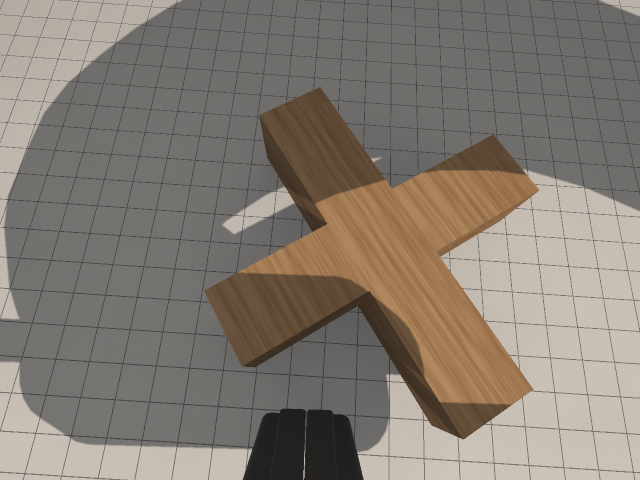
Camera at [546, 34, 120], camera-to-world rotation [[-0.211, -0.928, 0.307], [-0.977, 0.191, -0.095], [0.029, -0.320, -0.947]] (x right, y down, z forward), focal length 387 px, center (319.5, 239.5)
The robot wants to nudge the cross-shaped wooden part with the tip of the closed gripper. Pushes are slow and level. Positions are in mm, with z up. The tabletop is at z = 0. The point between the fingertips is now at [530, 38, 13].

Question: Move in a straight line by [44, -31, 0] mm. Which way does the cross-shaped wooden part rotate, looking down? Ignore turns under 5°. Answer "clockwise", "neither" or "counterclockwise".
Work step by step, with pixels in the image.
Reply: The push goes from [305, 441] to [378, 250].
In the image, it goes mostly up.
The center of mass is at [374, 250].
The push's line passes through the center of mass.
Pushing up, through the center of mass, slides it with almost no turn.
Answer: neither
